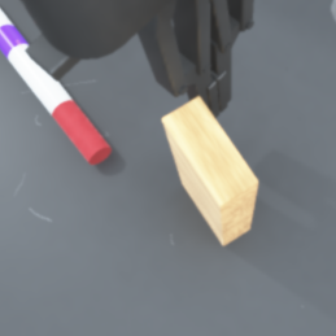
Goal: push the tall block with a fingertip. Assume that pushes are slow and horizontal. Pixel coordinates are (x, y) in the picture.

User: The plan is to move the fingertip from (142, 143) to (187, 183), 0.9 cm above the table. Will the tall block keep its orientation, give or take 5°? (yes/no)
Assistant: yes
